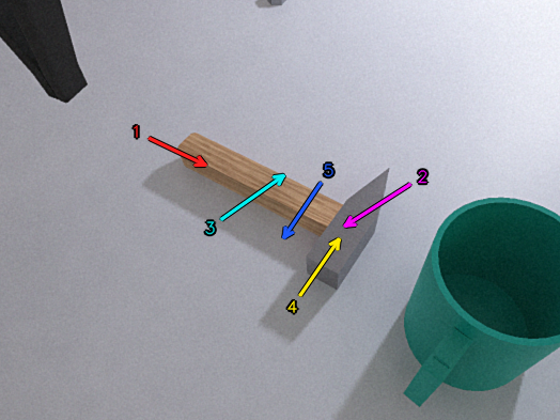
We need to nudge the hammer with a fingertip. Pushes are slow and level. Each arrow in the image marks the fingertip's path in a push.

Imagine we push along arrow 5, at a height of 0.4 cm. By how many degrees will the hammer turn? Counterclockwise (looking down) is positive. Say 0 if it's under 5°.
51
